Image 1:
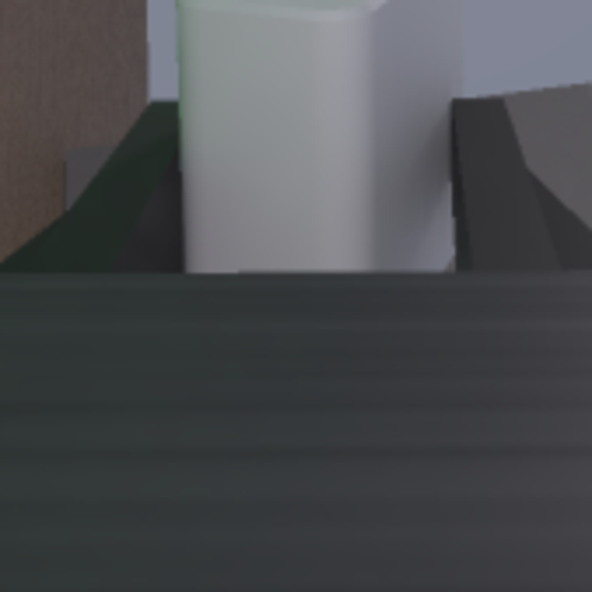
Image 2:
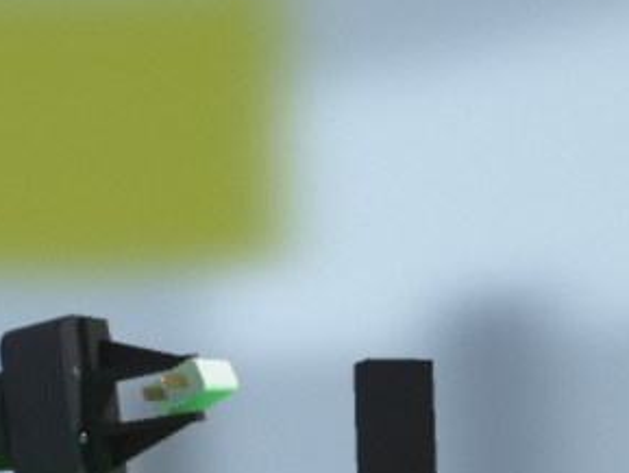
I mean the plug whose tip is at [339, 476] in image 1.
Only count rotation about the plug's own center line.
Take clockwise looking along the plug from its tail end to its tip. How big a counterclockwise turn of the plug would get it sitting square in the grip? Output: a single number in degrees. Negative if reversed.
+19.2

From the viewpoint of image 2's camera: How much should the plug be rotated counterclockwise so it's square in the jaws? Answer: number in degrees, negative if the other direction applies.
-19.2

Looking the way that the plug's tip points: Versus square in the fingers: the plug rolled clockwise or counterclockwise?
clockwise
